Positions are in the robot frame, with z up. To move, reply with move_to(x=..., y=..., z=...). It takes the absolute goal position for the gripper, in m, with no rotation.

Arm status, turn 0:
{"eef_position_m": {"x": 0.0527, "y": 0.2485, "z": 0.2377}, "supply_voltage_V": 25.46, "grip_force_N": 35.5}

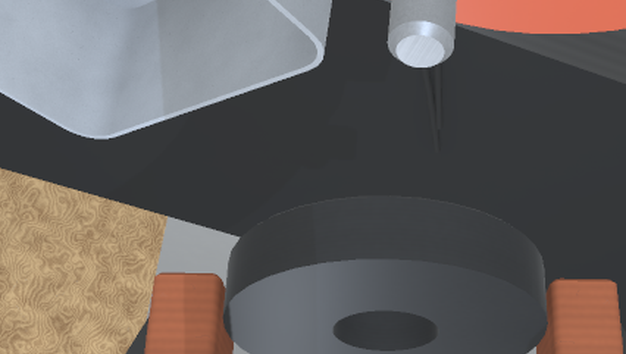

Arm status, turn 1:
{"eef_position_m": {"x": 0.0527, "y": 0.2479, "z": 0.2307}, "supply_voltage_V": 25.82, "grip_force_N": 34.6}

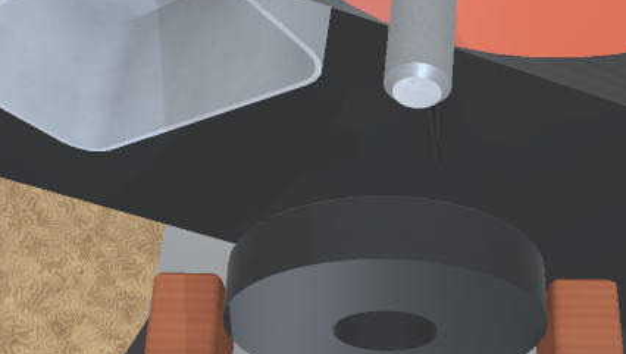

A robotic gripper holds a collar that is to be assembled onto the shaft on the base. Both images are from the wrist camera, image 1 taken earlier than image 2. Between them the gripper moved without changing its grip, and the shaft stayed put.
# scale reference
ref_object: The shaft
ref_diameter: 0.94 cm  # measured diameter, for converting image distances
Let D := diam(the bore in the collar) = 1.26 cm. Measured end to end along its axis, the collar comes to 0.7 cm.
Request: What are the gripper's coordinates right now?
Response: {"x": 0.0527, "y": 0.2479, "z": 0.2307}

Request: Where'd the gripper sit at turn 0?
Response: {"x": 0.0527, "y": 0.2485, "z": 0.2377}
